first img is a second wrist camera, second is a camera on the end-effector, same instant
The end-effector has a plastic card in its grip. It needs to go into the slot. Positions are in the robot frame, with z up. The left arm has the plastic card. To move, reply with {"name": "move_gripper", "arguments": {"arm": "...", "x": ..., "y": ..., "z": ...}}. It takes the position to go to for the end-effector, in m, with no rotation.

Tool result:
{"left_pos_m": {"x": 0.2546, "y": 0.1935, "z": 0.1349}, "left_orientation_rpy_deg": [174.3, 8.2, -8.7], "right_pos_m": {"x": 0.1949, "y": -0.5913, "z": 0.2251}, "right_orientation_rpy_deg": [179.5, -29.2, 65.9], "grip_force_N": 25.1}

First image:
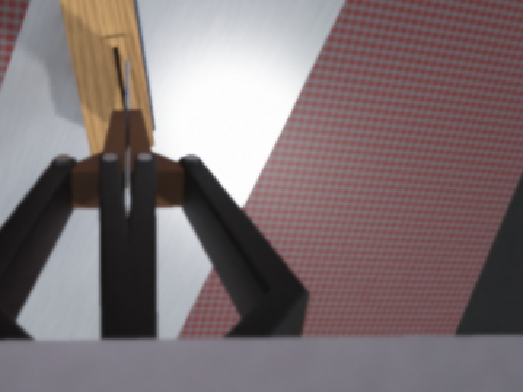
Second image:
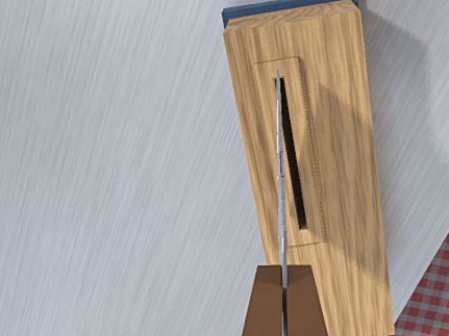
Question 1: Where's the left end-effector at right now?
{"x": 0.2546, "y": 0.1935, "z": 0.1349}
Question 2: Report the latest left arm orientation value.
[174.3, 8.2, -8.7]
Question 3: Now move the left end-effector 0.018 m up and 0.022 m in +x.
{"name": "move_gripper", "arguments": {"arm": "left", "x": 0.2766, "y": 0.1935, "z": 0.1529}}
